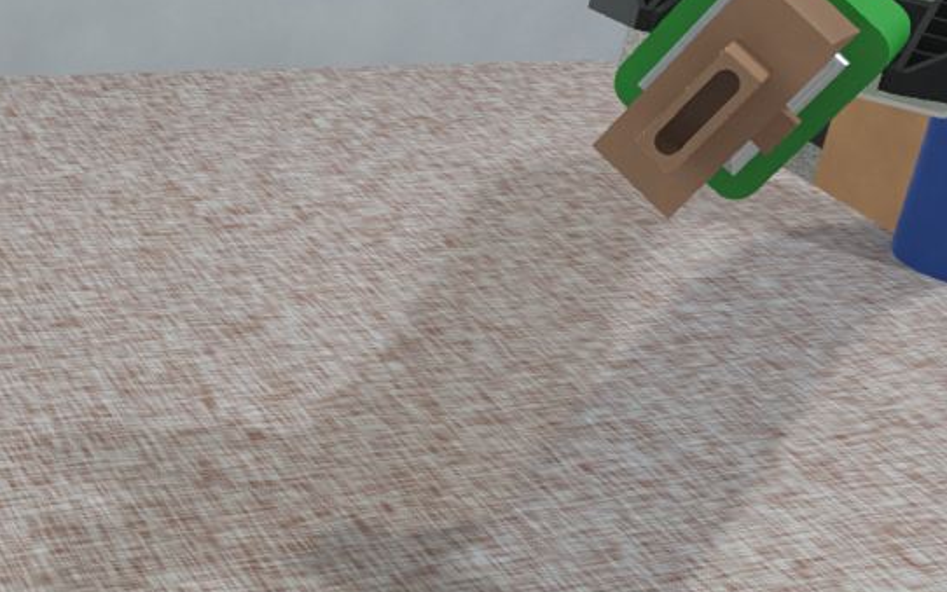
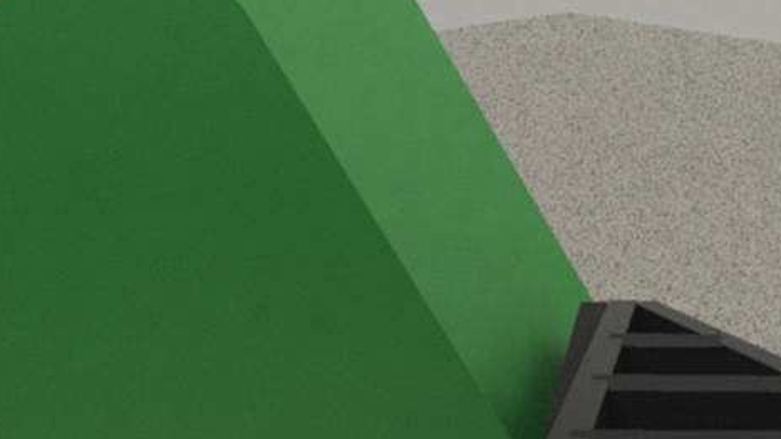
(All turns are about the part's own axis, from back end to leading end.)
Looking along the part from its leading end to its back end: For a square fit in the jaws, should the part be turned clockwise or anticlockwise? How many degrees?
29° anticlockwise
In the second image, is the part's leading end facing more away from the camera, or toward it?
away
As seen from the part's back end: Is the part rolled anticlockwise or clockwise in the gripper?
anticlockwise
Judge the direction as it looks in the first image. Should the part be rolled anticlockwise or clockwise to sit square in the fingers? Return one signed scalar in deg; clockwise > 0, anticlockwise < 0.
-29
